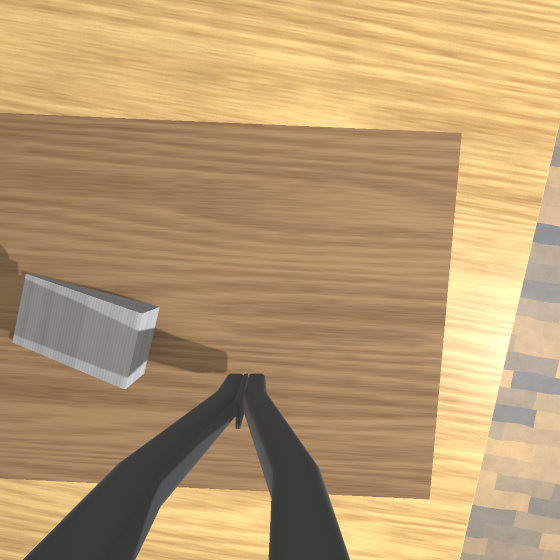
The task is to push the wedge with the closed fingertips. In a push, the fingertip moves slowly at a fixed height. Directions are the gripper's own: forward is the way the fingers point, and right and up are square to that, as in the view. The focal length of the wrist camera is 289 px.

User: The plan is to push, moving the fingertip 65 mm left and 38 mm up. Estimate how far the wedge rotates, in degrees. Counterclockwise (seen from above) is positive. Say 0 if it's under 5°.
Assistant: 22
